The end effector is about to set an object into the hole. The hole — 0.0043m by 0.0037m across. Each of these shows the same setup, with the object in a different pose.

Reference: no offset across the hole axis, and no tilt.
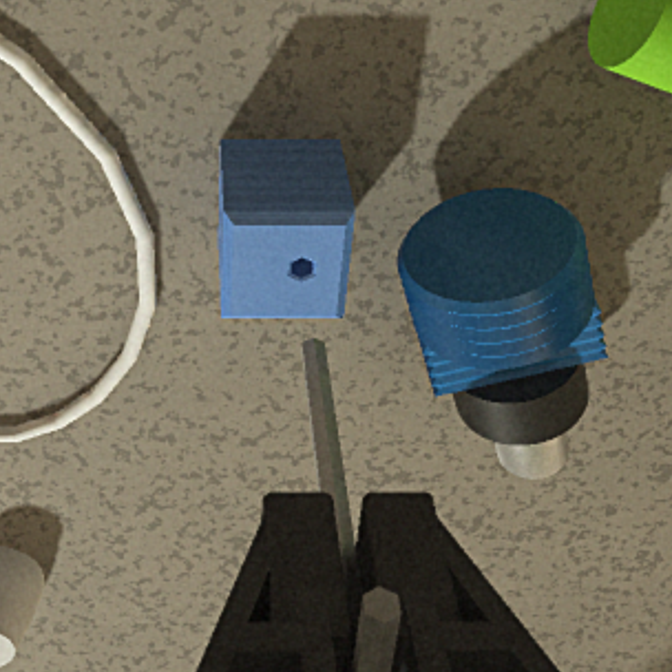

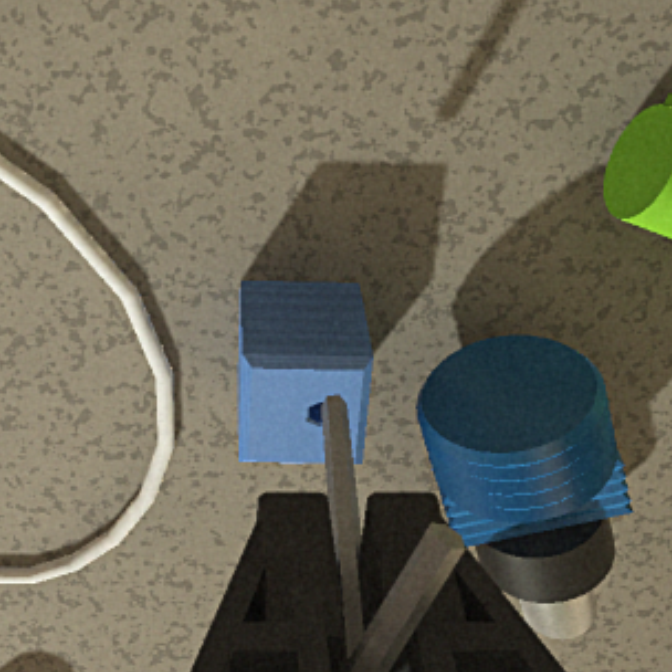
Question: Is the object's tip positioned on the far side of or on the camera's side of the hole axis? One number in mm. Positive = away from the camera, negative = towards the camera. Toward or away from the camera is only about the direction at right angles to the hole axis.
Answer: -8
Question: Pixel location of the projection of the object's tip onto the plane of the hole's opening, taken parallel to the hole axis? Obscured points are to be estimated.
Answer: (329,371)
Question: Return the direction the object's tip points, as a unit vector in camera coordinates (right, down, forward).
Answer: [0.07, -0.29, 0.96]
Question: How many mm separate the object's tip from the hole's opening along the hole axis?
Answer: 8 mm

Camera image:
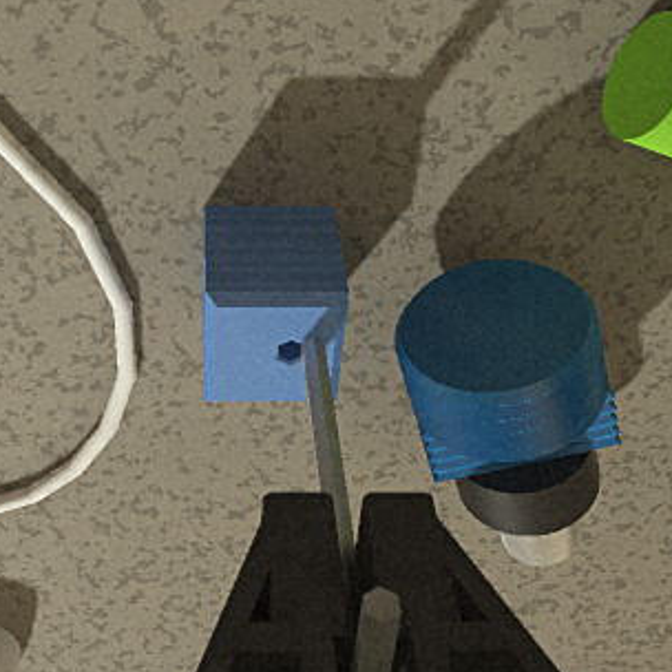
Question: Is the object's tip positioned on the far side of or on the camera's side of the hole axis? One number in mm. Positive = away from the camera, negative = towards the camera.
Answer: -1
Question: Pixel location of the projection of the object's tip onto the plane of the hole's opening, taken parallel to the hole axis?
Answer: (312,345)
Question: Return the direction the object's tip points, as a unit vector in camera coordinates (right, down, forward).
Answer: [-0.01, -0.55, 0.83]
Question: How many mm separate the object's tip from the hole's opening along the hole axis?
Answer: 0 mm

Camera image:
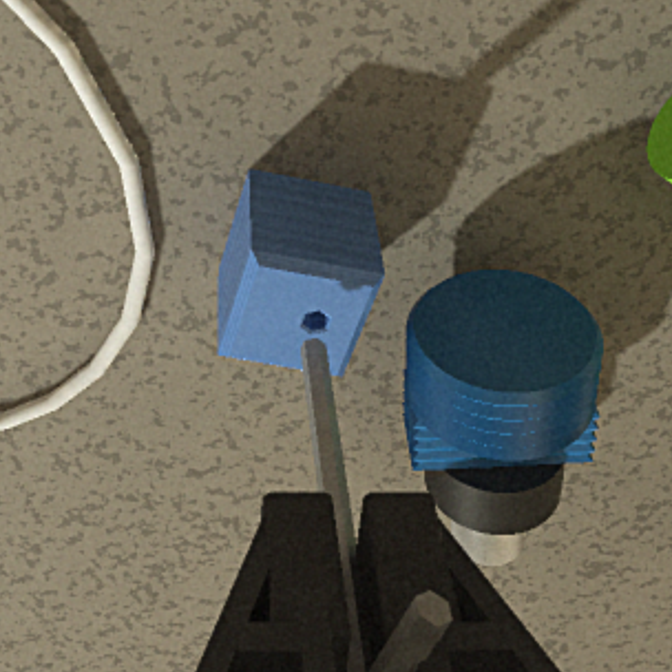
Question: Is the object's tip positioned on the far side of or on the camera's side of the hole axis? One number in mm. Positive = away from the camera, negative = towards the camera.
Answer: -2
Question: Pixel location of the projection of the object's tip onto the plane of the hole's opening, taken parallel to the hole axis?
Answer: (310,315)
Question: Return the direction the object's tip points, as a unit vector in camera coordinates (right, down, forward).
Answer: [-0.01, -0.55, 0.83]
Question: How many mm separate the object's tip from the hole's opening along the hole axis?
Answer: 7 mm

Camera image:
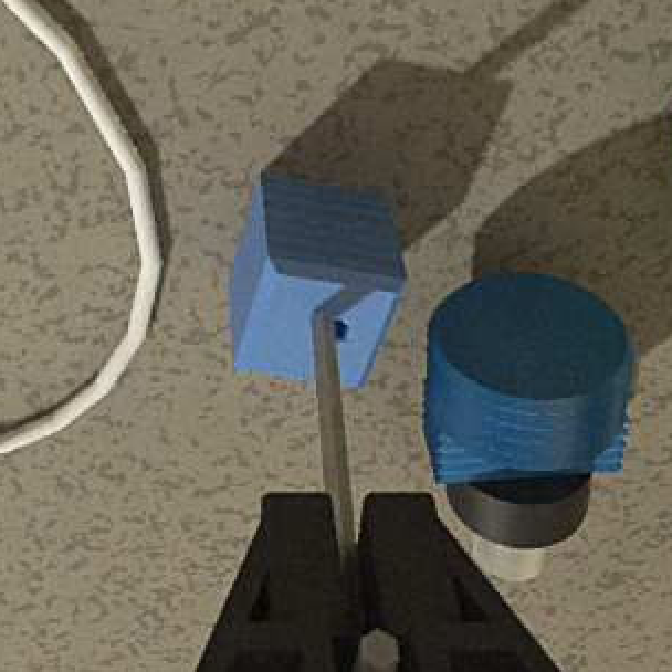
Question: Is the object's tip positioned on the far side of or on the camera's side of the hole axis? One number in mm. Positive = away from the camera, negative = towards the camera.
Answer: -3
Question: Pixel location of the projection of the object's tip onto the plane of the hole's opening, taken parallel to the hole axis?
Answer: (320,316)
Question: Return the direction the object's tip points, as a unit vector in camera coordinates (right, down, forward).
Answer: [0.01, -0.67, 0.74]
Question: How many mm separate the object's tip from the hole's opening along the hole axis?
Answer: 0 mm
